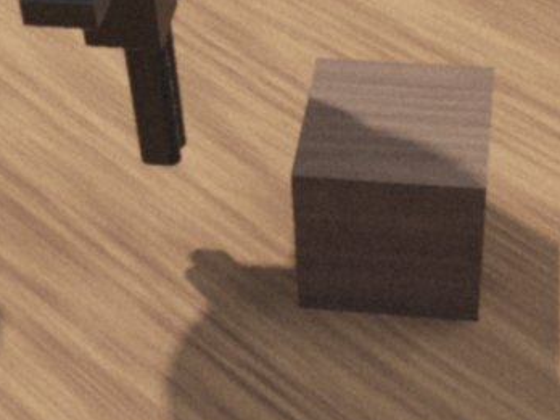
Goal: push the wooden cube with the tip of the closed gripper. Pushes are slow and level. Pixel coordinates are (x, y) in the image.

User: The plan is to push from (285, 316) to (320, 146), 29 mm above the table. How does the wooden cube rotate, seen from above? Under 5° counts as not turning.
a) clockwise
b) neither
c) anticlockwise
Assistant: a
